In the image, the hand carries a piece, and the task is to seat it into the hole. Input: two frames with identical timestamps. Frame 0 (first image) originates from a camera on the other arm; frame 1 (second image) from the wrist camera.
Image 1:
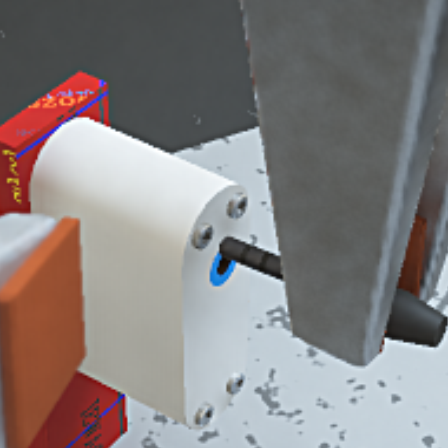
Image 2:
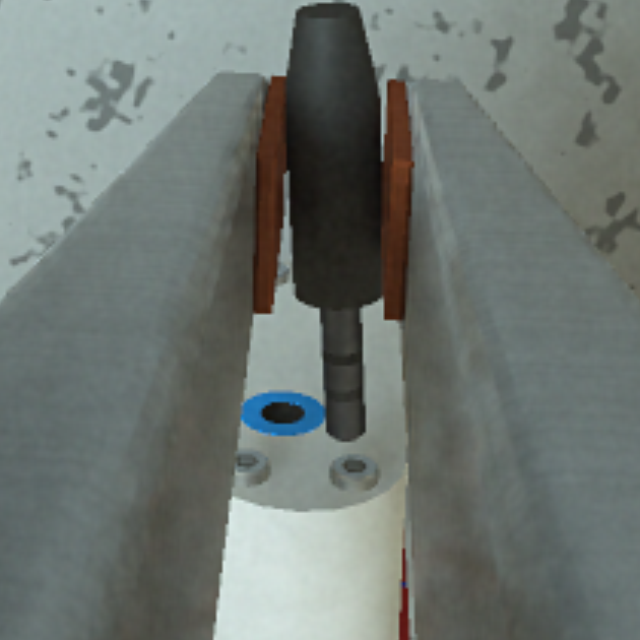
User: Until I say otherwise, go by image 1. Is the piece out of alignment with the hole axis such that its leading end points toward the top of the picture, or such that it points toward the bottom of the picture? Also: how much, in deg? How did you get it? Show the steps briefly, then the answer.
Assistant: Leading end at (222, 245)
30 mm back along its center line: (391, 312)
If it were straight, that would be at (385, 319)
The difference has a component of 9.0 px toward the top of the picture
At about 6.59 px/mm, that's 9.0 / 6.59 = 1.4 mm
Its back end leans asin(1.4 / 30) = 3° that way, so its leading end points toward the bottom of the picture
Answer: Down, 3 deg
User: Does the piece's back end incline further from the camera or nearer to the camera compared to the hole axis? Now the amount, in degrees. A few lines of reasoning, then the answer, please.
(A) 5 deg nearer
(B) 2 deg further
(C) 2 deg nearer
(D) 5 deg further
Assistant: If it were straight, the piece would be seen about 64° from end-on
It's seen about 66° from end-on
Its back end leans 66 - 64 = 2° further from the camera, so its leading end points nearer to the camera
Answer: B
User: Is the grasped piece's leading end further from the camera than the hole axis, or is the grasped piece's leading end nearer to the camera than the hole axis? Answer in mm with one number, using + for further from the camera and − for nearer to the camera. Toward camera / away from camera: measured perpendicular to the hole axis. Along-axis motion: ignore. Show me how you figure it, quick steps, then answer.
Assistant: Image 1: leading end at (222, 245), hole at (224, 263)
Image 2: leading end at (346, 434), hole at (282, 413)
Let g be the gap along the axis, d the offset away from image 1's camera, and s the offset downward in image 1
s ≈ -2.6 mm
In image 1 it looks -1.5 mm out along the axis: 0.9 g + 0.44 d = -1.5
In image 2 it looks 5.6 mm across the axis (right is positive): -0.67 d + 0.74 s = 5.6
Solving: g = 3.8 mm, d = -11.2 mm
Answer: -11.2
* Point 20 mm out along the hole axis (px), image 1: (325, 310)
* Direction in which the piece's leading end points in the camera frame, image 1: [-0.87, -0.35, 0.33]
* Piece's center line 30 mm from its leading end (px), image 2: (332, 110)
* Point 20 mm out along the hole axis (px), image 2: (285, 219)
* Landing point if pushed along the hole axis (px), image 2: (344, 473)
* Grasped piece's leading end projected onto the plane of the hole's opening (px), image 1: (202, 236)
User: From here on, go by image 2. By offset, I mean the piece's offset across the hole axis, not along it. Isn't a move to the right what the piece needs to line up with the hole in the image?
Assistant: No
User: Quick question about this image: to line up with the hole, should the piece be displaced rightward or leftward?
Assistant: It should be displaced leftward.
